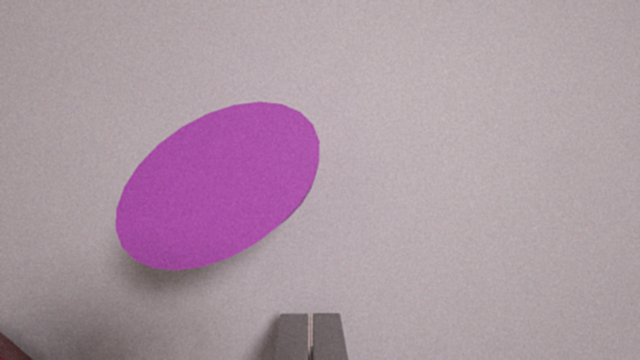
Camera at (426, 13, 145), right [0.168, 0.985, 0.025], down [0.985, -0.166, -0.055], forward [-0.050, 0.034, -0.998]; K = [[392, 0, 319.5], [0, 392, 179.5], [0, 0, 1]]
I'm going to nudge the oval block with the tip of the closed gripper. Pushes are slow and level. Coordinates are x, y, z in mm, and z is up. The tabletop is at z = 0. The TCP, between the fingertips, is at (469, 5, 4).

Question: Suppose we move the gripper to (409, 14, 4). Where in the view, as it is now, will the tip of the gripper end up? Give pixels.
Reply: (305, 153)

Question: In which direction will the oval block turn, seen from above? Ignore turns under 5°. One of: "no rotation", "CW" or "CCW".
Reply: CCW

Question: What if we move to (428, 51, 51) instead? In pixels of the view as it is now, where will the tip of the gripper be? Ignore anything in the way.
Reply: (467, 183)

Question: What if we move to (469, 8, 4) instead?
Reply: (317, 325)
